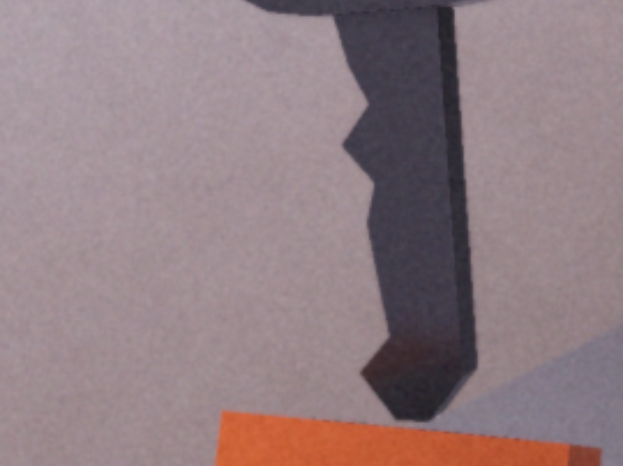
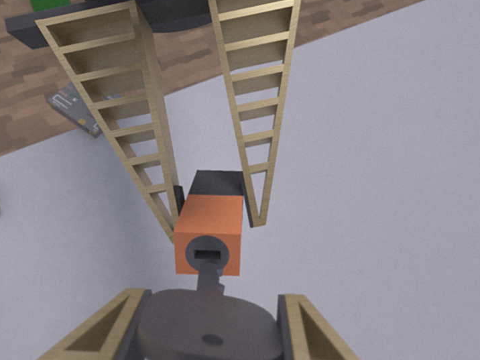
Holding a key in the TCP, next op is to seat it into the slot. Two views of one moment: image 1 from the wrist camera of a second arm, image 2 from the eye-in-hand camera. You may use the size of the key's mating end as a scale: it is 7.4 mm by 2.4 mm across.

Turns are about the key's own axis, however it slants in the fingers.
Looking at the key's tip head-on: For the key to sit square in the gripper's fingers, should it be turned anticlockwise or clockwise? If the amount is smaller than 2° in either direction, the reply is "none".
clockwise
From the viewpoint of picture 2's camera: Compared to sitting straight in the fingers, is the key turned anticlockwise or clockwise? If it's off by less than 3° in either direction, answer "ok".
clockwise
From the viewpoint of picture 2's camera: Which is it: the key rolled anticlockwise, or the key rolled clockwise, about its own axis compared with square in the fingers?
clockwise
